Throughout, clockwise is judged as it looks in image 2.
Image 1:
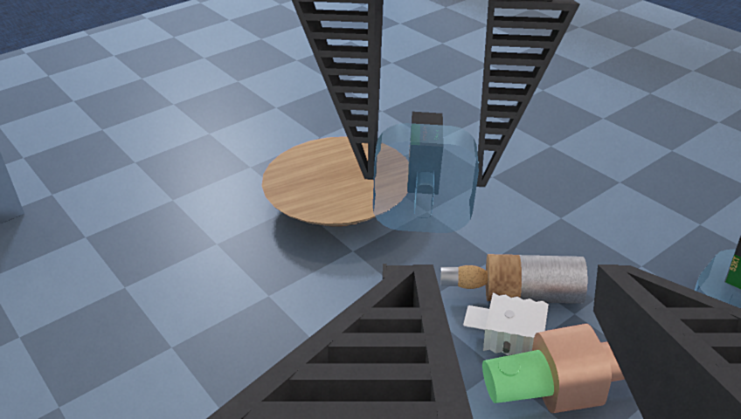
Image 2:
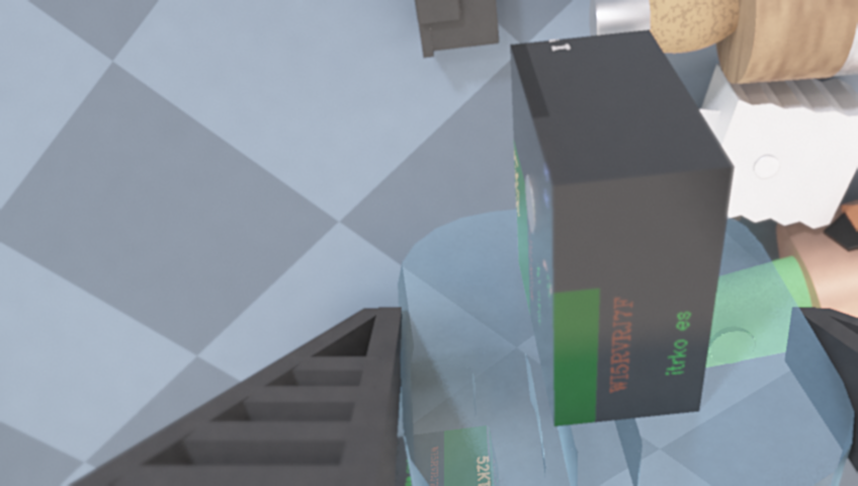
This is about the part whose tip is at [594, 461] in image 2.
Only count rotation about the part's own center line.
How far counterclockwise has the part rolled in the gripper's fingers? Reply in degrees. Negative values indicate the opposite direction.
3
